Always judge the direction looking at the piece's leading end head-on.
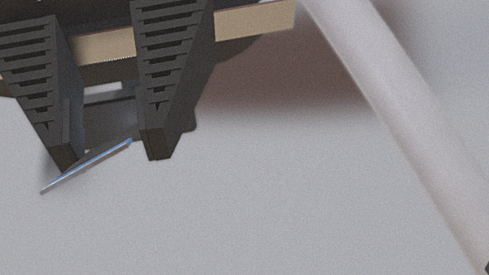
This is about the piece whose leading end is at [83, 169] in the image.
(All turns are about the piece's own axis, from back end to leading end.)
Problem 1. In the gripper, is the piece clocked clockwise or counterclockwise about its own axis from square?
Counterclockwise
